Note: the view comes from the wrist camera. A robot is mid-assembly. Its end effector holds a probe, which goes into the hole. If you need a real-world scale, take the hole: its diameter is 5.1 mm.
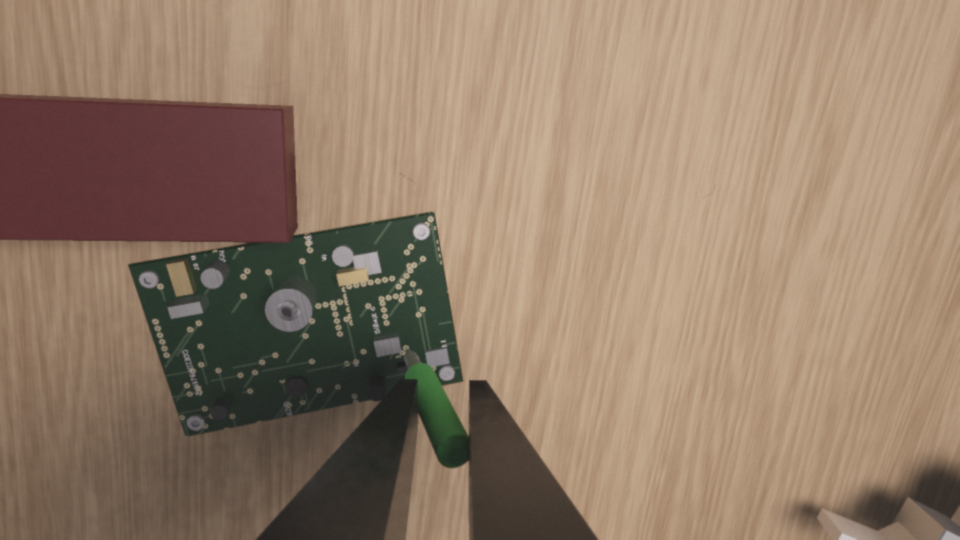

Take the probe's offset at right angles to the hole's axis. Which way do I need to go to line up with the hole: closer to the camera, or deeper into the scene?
Closer to the camera.

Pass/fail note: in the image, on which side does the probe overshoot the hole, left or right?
Right

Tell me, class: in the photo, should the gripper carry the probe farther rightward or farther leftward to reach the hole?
It should carry it farther leftward.

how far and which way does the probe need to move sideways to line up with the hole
37.3 mm left

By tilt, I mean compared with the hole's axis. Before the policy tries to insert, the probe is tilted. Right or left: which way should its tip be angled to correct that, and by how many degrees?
Right, 9 degrees
